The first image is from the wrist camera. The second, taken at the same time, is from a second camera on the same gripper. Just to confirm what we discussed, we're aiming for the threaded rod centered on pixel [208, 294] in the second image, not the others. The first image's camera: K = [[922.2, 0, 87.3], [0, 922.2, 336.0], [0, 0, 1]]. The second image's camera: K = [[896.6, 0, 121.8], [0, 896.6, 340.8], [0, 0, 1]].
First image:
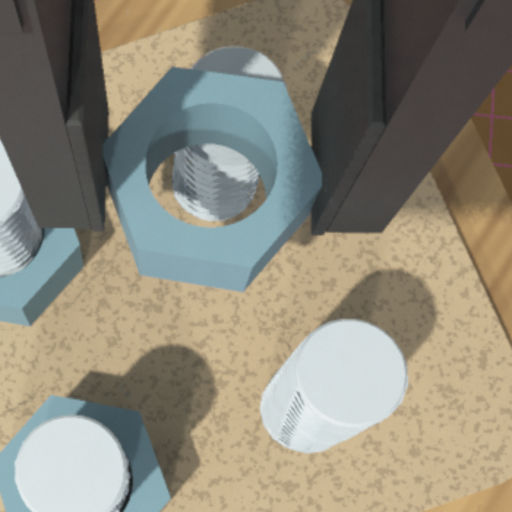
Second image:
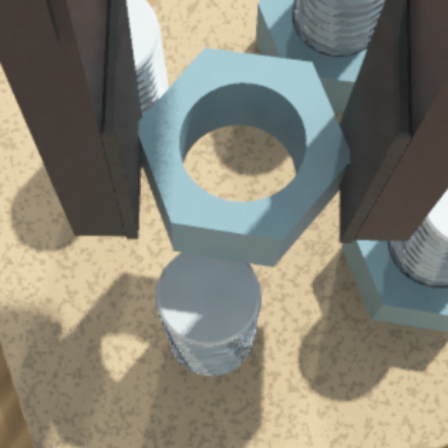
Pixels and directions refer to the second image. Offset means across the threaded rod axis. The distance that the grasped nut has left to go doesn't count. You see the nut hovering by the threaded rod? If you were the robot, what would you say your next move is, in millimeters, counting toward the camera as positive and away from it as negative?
+13.1 mm
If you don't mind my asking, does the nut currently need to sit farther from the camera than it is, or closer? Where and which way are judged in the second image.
closer
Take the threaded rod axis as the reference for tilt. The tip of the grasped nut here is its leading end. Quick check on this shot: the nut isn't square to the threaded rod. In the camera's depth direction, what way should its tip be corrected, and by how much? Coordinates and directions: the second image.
Away from the camera, 1.6°
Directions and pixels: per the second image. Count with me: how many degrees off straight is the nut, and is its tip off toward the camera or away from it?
1.6 degrees, toward the camera.
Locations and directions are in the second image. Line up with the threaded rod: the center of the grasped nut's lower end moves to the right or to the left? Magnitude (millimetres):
left, 3.3 mm
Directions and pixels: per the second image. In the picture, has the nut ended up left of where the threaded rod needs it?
No
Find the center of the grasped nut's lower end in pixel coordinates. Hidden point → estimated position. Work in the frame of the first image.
(206, 199)
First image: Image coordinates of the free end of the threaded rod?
(234, 91)
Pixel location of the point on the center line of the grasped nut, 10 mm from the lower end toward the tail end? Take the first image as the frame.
(210, 165)
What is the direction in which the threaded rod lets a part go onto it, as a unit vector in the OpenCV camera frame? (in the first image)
[0.05, 0.22, 0.97]
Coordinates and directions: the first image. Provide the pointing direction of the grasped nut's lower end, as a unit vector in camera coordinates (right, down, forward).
[0.08, 0.19, 0.98]
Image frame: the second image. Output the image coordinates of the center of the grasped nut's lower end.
(237, 178)
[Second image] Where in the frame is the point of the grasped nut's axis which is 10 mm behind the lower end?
(242, 142)
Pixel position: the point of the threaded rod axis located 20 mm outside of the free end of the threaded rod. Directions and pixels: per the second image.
(204, 245)
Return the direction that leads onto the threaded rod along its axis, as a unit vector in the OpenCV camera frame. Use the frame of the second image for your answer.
[0.11, 0.16, 0.98]
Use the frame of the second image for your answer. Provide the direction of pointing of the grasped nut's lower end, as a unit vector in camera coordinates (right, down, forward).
[0.08, 0.19, 0.98]
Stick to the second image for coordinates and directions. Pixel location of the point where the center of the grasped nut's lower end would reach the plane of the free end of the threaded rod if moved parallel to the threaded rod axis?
(237, 180)
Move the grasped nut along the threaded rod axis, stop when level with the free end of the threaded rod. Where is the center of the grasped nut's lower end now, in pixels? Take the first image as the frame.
(205, 201)
